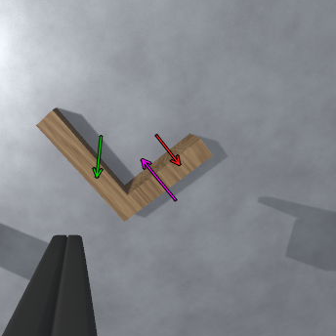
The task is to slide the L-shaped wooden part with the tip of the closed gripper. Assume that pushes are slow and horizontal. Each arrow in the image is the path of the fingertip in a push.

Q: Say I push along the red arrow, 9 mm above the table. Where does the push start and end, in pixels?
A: From (156, 135) to (179, 164)

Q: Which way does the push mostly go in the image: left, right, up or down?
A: down

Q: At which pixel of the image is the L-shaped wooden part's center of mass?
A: (120, 167)

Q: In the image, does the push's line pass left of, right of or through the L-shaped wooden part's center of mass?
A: Right of it

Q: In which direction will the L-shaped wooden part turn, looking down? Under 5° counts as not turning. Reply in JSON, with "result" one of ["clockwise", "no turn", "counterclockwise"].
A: {"result": "clockwise"}
